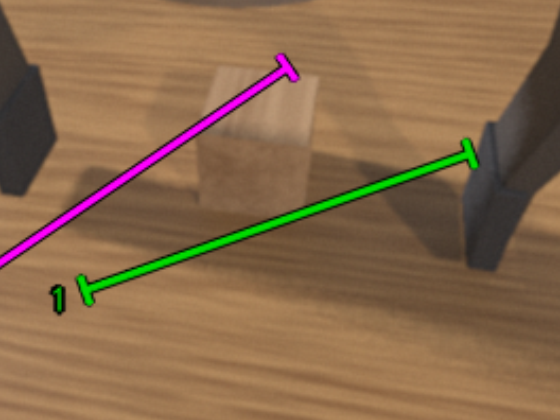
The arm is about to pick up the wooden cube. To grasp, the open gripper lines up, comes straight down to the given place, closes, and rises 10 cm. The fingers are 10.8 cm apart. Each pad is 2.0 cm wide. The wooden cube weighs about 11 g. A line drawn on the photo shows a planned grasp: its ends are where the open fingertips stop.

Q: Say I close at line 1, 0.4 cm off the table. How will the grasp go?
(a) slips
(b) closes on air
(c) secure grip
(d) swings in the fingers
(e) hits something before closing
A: a
